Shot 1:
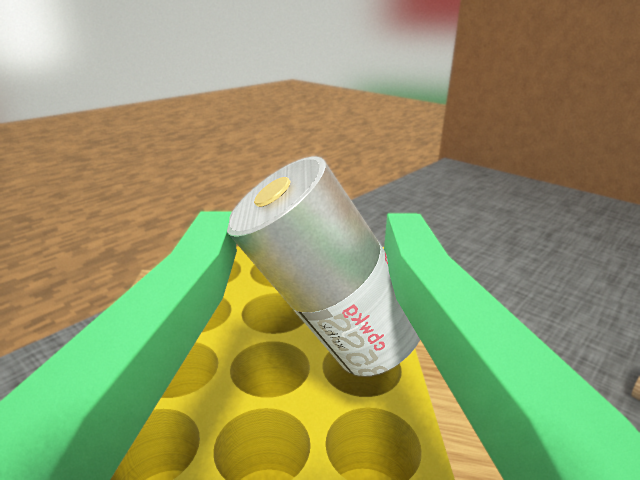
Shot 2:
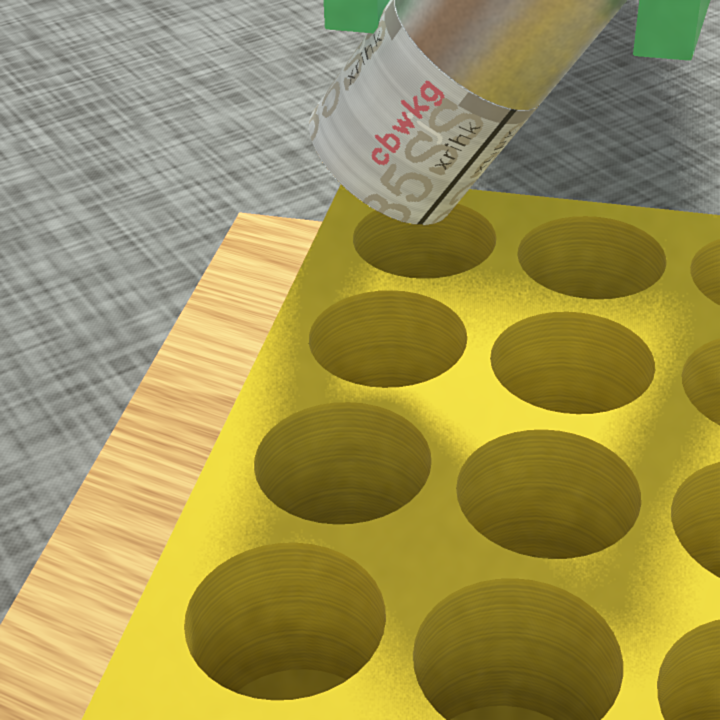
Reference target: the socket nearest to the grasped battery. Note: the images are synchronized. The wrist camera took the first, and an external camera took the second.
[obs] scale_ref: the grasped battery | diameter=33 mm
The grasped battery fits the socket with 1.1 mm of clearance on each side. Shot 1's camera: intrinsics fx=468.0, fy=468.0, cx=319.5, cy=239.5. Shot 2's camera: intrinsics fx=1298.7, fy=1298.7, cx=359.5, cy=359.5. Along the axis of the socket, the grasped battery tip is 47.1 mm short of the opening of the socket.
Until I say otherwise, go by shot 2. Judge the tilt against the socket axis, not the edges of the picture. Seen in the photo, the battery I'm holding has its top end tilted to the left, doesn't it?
No
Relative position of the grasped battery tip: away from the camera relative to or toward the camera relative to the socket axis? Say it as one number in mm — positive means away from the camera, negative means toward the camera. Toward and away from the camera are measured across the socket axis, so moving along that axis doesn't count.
-5
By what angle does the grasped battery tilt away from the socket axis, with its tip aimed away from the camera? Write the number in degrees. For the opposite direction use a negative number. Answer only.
5
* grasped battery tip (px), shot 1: [380, 333]
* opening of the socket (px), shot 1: [373, 444]
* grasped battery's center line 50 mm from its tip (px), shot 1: [295, 223]
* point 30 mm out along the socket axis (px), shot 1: [379, 384]
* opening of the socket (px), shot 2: [387, 336]
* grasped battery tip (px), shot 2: [380, 162]
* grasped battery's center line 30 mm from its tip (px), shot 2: [469, 47]
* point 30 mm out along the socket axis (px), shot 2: [386, 222]
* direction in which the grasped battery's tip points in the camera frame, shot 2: [-0.53, 0.61, 0.59]
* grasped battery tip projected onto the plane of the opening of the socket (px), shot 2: [384, 351]
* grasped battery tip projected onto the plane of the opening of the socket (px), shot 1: [370, 432]
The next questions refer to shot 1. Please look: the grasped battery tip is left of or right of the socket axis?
left
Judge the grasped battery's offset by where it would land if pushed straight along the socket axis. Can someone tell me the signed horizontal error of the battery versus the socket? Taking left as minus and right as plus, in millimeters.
-1 mm
